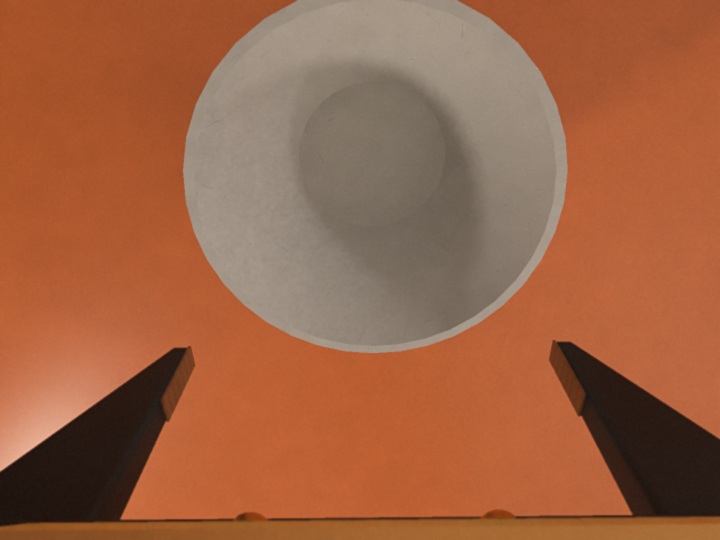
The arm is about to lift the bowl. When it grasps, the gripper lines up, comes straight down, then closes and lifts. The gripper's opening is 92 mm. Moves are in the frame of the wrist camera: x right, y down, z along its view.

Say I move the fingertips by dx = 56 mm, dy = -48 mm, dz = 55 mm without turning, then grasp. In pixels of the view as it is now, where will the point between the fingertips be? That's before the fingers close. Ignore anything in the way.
[519, 196]

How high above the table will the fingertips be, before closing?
34 mm

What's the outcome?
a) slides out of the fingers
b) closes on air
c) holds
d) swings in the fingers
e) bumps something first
d

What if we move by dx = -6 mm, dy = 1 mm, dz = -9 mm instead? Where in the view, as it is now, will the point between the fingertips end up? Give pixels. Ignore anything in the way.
[348, 363]

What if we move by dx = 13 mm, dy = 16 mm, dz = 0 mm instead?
[419, 415]
